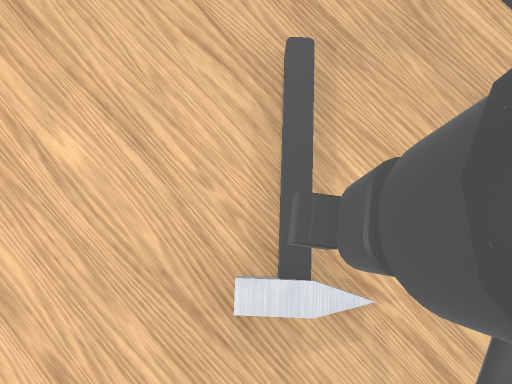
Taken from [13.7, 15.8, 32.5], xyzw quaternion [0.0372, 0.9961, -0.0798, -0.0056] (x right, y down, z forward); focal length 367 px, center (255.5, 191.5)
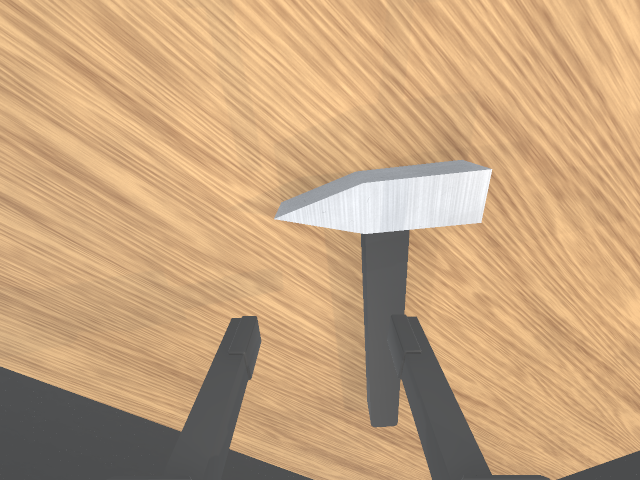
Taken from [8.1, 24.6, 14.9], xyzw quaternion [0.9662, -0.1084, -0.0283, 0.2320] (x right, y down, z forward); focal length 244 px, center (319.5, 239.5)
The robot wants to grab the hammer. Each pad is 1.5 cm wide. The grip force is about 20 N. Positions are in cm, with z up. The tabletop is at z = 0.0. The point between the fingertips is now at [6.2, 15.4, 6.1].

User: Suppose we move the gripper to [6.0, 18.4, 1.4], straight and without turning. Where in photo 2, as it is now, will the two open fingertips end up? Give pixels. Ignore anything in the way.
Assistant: [258, 234] and [362, 233]

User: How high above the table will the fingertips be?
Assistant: 1.4 cm

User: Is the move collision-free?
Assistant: No.
